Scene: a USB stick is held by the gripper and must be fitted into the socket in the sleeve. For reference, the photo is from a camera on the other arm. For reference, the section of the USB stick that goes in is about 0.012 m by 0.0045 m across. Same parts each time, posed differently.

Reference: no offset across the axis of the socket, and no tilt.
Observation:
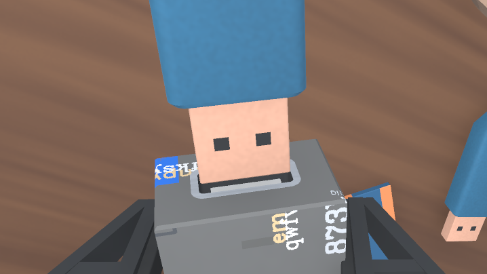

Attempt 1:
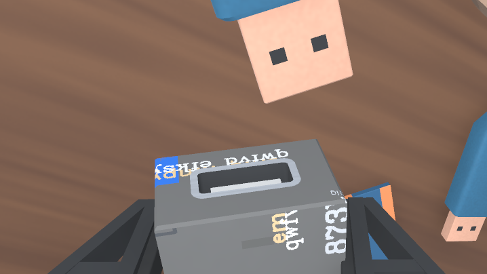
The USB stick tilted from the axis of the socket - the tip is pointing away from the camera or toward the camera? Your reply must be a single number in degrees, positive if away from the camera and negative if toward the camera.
1
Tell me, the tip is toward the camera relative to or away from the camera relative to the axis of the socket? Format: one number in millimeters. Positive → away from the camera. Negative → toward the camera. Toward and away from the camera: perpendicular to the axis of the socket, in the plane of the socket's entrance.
4.0
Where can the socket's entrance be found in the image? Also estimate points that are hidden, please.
(245, 177)
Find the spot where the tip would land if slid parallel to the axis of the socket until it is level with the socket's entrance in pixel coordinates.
(307, 158)
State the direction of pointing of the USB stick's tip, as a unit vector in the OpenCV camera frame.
[0.23, 0.76, 0.60]
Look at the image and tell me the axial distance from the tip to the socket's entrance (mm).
11.5 mm

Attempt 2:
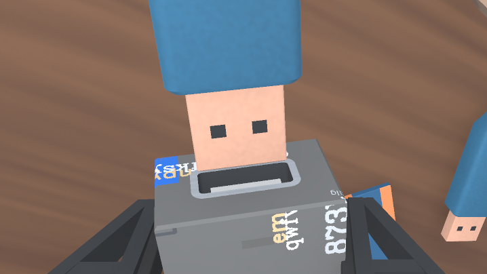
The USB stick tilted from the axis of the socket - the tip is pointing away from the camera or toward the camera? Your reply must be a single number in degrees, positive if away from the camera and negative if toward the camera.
0
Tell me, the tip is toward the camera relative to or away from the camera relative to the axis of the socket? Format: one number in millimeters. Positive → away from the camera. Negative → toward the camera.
1.5
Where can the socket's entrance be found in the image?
(245, 177)
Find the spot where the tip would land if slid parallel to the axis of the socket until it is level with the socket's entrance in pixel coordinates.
(242, 171)
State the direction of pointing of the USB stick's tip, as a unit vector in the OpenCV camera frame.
[0.01, 0.81, 0.58]
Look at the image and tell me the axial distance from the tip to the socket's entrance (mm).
2.2 mm

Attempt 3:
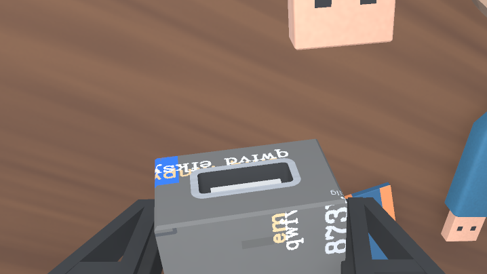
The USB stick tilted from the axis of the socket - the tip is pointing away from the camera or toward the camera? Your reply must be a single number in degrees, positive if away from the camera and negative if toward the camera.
0
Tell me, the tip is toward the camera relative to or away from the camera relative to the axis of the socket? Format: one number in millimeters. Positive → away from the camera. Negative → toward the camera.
2.6
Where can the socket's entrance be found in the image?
(245, 177)
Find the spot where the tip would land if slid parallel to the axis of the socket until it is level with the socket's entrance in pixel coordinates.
(337, 163)
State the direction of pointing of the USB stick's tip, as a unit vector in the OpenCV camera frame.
[0.01, 0.81, 0.58]
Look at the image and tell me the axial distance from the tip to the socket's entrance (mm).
17.8 mm

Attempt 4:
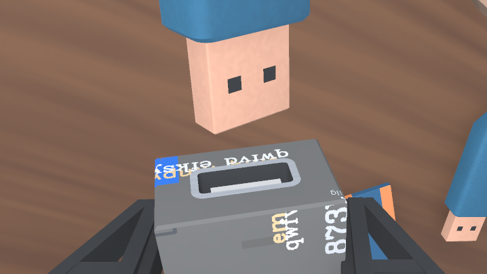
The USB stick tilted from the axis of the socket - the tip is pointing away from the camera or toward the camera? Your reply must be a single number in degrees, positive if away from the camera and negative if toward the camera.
-2
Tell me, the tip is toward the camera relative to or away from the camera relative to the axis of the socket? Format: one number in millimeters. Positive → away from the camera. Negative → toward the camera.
1.4
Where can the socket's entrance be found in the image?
(245, 177)
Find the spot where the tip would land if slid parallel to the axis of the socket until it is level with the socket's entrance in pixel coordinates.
(249, 171)
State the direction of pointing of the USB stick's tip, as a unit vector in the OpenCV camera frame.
[-0.01, 0.83, 0.55]
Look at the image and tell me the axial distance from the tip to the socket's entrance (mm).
8.6 mm

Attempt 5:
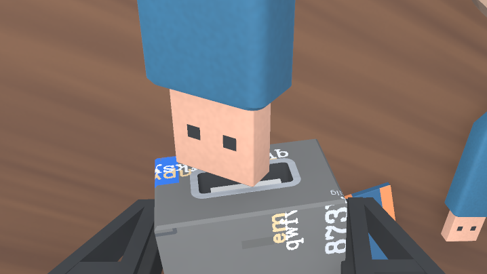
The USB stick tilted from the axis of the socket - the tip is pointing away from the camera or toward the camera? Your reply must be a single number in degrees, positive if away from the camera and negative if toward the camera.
1
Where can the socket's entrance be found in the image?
(245, 177)
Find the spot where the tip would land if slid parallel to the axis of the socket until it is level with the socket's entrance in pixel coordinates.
(224, 179)
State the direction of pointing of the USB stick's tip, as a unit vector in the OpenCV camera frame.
[-0.06, 0.81, 0.58]
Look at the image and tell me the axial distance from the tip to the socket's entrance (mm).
1.9 mm

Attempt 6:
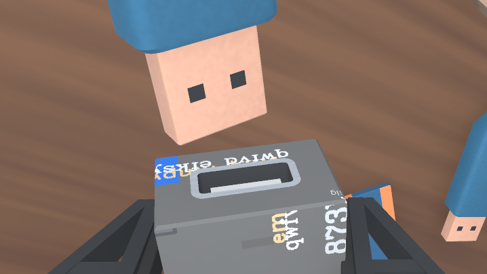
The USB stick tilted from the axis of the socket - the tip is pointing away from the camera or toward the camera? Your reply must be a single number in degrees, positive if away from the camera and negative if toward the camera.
0
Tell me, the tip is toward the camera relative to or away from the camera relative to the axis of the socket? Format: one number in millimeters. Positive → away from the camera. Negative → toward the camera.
-2.1
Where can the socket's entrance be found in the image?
(245, 177)
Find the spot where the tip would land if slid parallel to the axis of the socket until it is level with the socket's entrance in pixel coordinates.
(225, 188)
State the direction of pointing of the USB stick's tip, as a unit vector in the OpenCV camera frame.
[0.06, 0.80, 0.59]
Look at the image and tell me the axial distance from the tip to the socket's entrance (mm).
9.8 mm

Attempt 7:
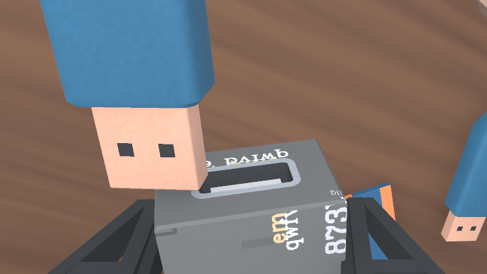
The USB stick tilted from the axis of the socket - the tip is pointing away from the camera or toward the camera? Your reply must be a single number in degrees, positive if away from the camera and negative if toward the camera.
-6
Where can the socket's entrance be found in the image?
(245, 177)
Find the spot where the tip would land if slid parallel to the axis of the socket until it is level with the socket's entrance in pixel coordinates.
(161, 187)
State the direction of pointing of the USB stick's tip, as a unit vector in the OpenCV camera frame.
[0.03, 0.87, 0.50]
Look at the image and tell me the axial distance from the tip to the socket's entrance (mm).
0.9 mm
